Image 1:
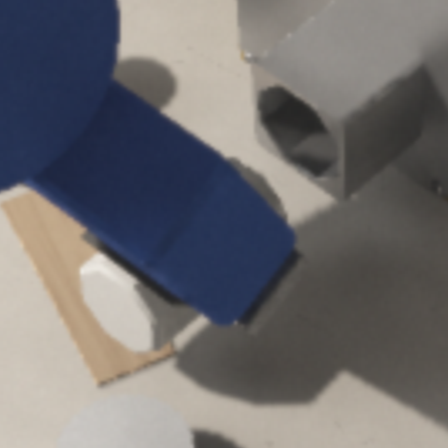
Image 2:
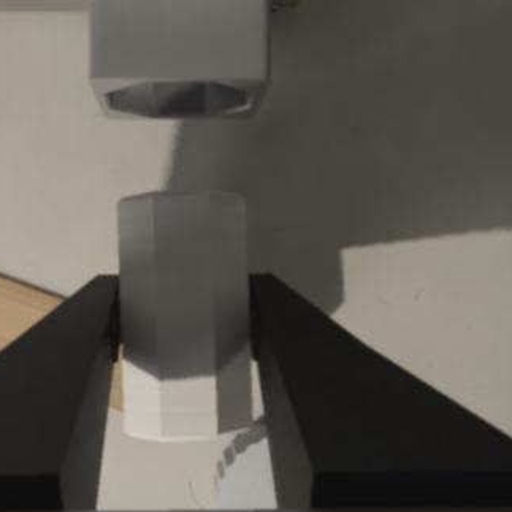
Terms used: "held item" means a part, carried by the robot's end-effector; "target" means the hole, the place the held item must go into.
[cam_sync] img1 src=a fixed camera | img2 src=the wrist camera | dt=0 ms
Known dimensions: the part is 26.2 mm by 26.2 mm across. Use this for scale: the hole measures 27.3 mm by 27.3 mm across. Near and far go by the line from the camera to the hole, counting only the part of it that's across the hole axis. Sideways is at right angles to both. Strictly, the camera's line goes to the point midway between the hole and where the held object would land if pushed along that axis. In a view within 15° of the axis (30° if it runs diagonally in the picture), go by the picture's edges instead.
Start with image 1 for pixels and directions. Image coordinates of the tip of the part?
(251, 199)

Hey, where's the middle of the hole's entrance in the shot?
(298, 133)

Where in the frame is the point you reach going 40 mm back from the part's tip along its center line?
(141, 290)

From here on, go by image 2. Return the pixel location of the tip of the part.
(180, 199)

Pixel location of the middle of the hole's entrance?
(179, 101)

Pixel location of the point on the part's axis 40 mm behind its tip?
(187, 388)

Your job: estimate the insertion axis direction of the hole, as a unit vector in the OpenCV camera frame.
[0.00, -1.00, -0.04]

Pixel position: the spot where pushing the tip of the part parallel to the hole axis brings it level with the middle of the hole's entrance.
(180, 113)

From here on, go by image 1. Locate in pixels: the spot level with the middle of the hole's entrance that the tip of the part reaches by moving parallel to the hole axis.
(299, 159)

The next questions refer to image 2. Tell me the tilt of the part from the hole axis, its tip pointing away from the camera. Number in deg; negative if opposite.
+2

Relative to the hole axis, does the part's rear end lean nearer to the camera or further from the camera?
nearer

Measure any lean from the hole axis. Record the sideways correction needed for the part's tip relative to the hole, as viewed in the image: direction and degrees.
Right, 2°

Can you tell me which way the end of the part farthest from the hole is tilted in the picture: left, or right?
Right

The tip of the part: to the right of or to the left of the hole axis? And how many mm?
right, 0.2 mm

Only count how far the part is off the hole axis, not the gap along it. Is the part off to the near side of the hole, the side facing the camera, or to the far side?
far
